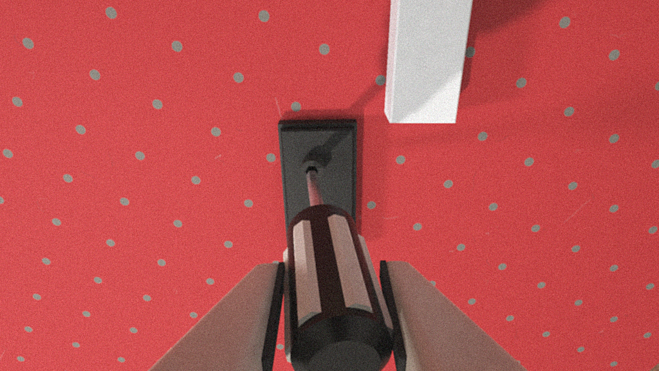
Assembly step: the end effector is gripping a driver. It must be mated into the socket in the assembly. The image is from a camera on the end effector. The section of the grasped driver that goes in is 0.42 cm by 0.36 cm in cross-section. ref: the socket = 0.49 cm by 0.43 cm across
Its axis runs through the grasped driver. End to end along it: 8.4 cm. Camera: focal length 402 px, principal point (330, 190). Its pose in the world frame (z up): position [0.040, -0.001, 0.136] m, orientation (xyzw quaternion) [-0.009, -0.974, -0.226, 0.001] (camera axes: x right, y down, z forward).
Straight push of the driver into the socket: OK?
No. Swing the driver's tail end 6° to the left, pivoting on its leading end. Then push it straight in.
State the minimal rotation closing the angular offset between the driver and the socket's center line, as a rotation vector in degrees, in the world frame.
[1, 6, 0]
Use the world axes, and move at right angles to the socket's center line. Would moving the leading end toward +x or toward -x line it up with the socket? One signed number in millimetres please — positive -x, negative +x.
-0.1
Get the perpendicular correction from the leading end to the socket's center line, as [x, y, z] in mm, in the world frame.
[0.1, 0.4, 0.0]
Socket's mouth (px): (312, 171)
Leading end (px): (312, 175)
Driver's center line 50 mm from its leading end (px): (325, 256)
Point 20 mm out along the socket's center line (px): (309, 195)
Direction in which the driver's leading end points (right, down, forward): [-0.11, -0.45, 0.88]
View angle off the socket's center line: 24°
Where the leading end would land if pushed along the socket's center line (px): (312, 170)
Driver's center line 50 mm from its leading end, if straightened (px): (305, 255)
